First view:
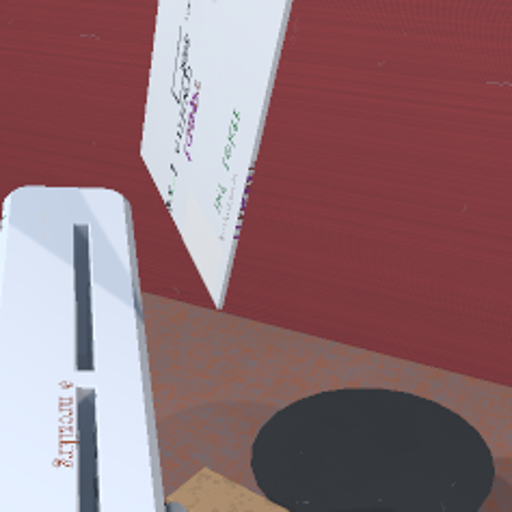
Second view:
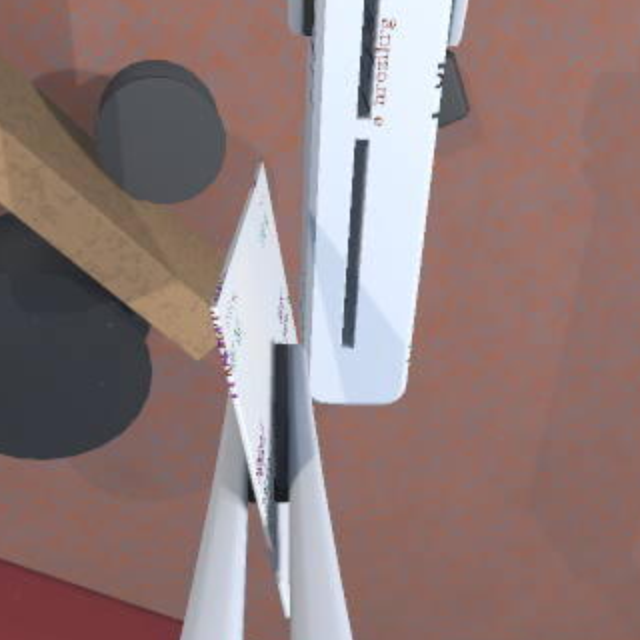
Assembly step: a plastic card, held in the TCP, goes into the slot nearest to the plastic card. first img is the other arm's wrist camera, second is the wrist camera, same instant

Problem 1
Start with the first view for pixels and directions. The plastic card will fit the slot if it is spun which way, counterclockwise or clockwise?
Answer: clockwise
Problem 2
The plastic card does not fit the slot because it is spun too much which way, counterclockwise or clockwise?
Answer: counterclockwise
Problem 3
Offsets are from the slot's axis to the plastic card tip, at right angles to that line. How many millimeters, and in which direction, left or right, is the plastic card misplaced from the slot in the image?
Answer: 17.8 mm, right
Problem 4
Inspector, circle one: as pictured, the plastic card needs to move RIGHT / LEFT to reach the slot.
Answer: Left
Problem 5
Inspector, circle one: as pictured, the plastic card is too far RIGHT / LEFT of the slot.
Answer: Right
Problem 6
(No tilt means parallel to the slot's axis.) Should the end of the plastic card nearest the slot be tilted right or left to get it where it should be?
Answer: right
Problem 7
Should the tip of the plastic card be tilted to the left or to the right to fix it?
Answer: The tip should be tilted to the right.
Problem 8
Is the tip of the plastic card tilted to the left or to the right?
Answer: The tip is tilted to the left.
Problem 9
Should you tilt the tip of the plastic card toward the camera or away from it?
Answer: toward
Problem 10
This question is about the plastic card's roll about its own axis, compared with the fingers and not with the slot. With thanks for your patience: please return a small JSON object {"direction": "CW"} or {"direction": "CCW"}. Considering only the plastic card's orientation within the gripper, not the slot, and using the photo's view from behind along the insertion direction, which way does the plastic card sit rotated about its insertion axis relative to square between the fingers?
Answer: {"direction": "CCW"}
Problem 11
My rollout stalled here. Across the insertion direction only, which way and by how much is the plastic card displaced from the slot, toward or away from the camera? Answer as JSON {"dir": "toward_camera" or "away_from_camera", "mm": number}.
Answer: {"dir": "away_from_camera", "mm": 2.8}
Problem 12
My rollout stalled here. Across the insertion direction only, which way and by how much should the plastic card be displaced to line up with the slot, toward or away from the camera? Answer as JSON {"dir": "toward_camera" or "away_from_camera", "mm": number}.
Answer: {"dir": "toward_camera", "mm": 2.8}
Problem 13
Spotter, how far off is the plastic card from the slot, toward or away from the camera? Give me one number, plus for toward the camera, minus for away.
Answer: -2.8 mm
